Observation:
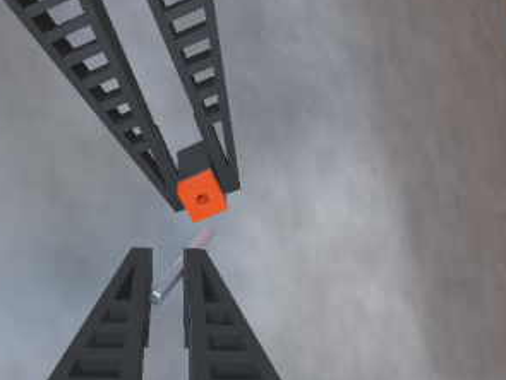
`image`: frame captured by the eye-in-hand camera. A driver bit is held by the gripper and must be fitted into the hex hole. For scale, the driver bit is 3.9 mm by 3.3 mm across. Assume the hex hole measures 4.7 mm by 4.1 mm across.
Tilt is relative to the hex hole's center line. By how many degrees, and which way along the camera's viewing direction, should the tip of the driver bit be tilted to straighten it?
14° toward the camera
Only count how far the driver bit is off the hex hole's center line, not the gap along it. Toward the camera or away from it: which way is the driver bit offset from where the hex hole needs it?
Away
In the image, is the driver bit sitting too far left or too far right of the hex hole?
Right
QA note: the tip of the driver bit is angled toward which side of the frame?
Right
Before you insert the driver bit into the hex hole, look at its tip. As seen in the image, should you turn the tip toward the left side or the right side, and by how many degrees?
The left side, 16 degrees
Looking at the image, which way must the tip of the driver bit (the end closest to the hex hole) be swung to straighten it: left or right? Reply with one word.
left
